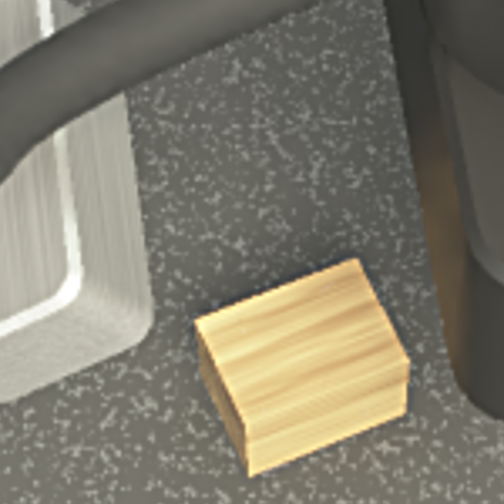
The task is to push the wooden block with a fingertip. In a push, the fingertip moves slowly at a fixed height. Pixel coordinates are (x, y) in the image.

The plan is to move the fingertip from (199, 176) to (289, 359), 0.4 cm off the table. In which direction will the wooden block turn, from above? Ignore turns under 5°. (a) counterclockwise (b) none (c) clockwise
b
